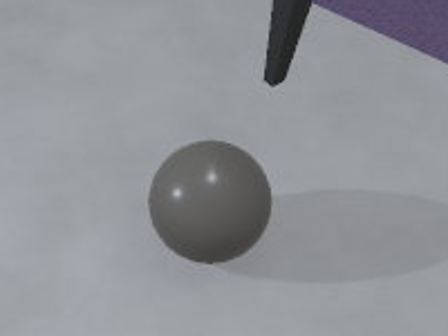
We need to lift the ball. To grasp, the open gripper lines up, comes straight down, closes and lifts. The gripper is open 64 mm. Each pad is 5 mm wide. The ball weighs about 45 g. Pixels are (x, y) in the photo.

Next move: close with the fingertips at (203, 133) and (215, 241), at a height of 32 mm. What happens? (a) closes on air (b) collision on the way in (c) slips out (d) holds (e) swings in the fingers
d
